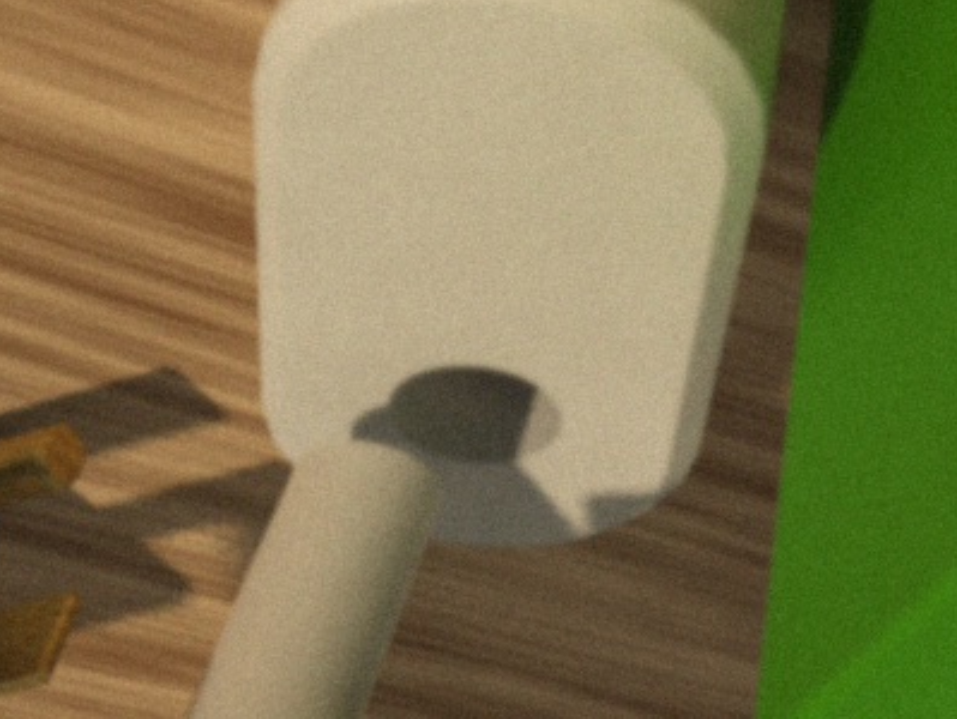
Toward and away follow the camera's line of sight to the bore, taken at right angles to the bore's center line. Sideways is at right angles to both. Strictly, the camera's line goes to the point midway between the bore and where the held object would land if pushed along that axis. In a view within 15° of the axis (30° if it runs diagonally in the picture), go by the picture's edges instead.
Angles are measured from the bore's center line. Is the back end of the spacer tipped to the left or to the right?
left

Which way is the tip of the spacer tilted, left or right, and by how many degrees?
Right, 5 degrees

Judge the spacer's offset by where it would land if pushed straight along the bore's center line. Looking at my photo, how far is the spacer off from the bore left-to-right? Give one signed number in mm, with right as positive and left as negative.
-4.6 mm
